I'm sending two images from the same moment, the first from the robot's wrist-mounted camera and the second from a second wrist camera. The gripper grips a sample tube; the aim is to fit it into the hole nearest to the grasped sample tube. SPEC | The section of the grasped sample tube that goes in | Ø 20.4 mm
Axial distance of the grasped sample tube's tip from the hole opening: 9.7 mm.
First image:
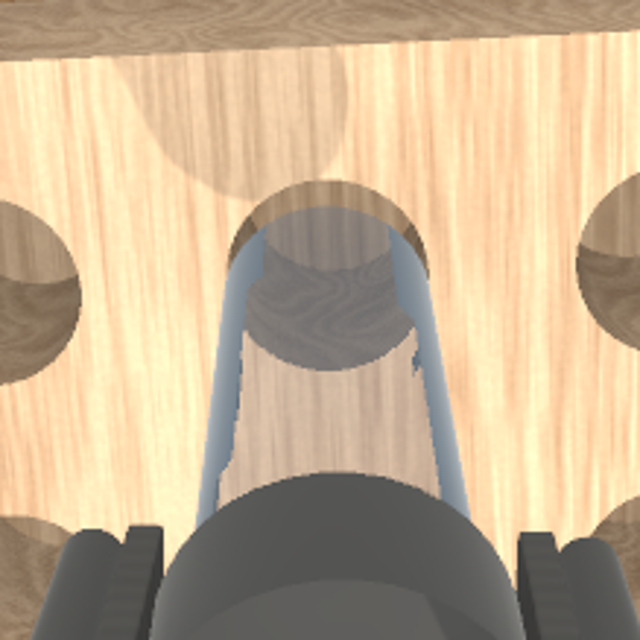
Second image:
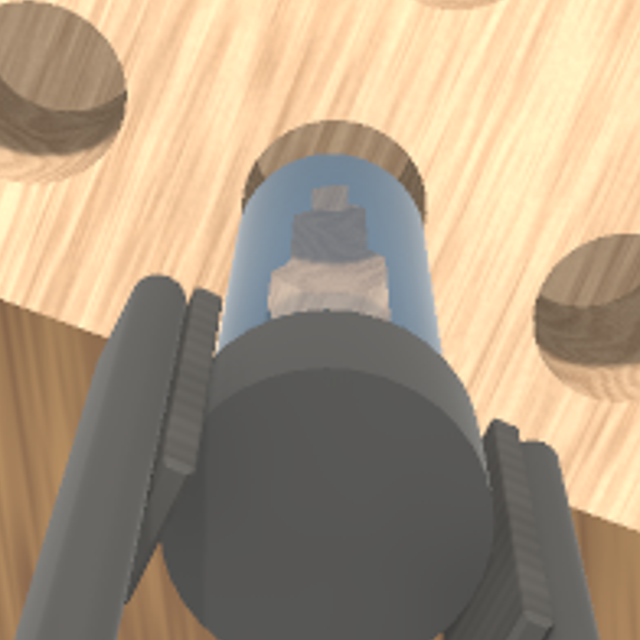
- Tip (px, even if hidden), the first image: (326, 301)
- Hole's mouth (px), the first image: (327, 277)
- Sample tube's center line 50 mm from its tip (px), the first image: (334, 552)
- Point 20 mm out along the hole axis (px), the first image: (324, 347)
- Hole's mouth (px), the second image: (334, 209)
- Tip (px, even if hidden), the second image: (331, 241)
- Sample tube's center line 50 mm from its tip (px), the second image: (328, 404)
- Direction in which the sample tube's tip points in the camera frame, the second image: [-0.03, -0.26, 0.97]
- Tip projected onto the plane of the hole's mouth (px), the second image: (330, 215)
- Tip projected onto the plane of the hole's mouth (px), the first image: (328, 269)
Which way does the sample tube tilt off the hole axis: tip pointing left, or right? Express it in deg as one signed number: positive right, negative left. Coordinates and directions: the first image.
-2
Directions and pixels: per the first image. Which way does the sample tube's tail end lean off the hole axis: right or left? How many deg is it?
Right, 2°
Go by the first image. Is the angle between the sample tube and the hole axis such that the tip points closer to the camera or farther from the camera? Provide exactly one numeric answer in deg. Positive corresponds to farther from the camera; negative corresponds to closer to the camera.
-1
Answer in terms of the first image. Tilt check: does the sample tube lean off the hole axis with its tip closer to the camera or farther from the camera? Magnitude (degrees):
Closer, 1°
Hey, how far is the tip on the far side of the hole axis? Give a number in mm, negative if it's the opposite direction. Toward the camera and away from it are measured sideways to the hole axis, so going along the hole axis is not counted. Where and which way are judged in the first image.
-0.9
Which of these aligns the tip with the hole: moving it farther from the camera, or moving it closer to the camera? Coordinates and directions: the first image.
Farther
